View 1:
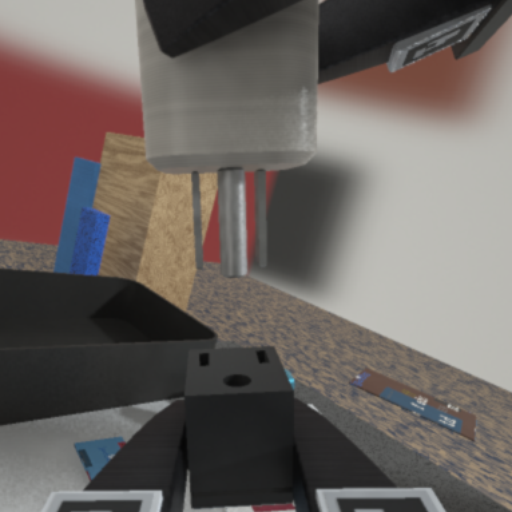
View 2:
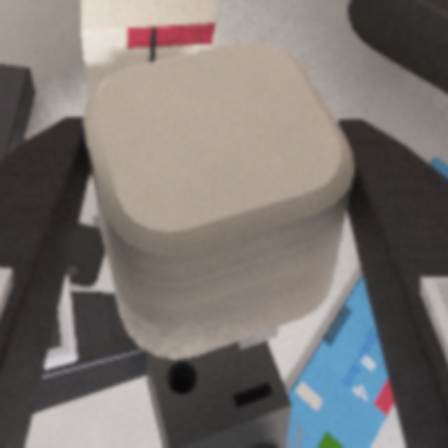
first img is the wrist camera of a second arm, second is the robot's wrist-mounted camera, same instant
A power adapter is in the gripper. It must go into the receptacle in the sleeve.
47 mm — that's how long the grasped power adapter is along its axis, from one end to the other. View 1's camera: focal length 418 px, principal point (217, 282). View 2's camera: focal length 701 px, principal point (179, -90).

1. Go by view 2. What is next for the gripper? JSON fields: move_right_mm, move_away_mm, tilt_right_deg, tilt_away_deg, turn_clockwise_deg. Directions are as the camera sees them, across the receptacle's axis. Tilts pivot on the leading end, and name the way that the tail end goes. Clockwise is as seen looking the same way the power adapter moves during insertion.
{"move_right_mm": -0.1, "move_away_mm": 0.0, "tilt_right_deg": 0, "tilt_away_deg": 0, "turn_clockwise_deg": 0}
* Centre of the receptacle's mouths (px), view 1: (234, 367)
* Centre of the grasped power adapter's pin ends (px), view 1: (232, 270)
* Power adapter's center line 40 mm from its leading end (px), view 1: (225, 44)
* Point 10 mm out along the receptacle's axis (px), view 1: (233, 321)
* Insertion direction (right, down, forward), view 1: [0.04, 0.98, 0.22]
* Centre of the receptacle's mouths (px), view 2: (213, 366)
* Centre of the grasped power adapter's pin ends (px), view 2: (213, 309)
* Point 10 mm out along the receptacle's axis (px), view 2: (213, 339)
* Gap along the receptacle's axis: 20.4 mm
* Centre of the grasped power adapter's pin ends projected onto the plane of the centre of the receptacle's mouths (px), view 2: (213, 366)
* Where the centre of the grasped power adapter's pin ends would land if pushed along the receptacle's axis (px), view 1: (235, 367)
